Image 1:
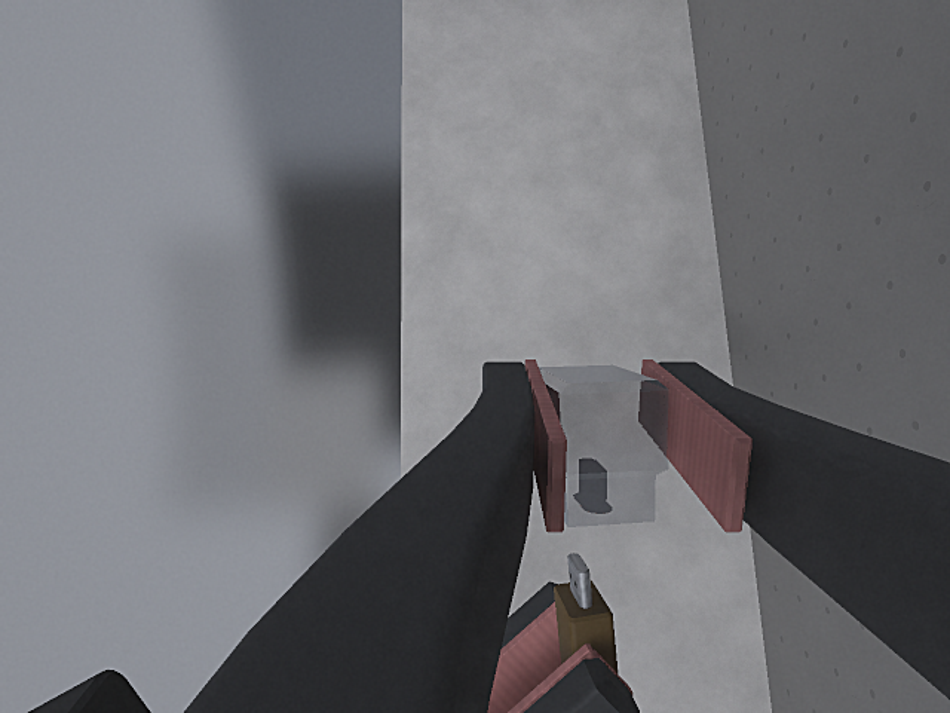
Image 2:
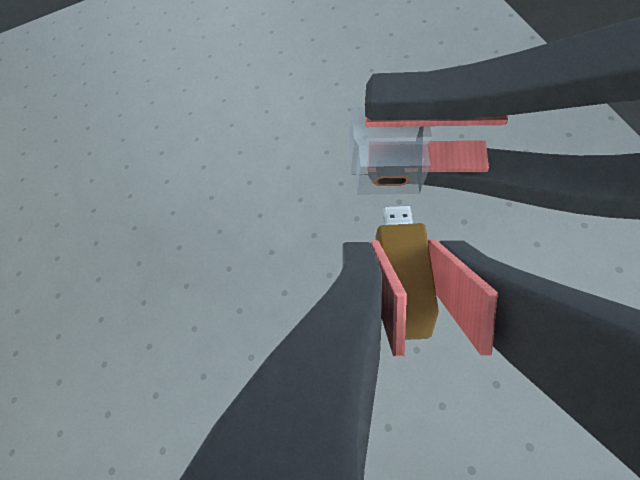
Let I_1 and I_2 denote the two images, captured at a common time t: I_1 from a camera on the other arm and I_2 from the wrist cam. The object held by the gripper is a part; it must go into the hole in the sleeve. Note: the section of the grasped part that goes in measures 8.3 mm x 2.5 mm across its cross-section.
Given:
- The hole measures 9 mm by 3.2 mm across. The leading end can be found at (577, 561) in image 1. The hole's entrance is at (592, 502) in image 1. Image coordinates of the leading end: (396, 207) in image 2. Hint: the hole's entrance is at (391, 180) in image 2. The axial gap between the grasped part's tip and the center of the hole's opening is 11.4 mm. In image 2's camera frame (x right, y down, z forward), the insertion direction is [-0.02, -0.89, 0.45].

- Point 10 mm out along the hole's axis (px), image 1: (591, 554)
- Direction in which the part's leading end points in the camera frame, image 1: [-0.11, -0.99, -0.09]
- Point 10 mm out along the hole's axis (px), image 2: (395, 208)
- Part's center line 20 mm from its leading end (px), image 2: (405, 272)
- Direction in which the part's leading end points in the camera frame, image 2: [-0.05, -0.93, 0.37]
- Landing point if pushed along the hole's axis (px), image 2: (392, 175)
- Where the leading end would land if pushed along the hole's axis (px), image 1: (578, 502)
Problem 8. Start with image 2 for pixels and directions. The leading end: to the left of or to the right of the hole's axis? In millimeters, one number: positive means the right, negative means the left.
0
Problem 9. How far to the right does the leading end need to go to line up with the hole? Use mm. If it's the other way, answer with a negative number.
0
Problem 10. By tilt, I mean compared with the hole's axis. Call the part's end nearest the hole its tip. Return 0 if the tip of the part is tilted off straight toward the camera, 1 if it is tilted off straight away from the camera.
0
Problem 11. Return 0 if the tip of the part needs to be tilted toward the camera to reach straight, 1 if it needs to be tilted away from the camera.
1
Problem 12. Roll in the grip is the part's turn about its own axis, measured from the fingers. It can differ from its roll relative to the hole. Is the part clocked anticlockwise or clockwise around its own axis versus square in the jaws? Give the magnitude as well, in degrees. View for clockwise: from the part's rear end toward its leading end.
0.2° clockwise
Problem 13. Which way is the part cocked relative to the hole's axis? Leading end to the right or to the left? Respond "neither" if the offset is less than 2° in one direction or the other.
neither
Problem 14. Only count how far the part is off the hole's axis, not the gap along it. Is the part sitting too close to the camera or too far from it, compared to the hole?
Too close
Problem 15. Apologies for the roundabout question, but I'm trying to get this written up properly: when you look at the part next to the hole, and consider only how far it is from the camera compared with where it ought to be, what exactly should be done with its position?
Move it farther from the camera
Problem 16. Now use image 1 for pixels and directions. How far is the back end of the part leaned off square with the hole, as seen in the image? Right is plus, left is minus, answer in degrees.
5.4°
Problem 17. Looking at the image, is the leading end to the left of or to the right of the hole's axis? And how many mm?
3 mm left
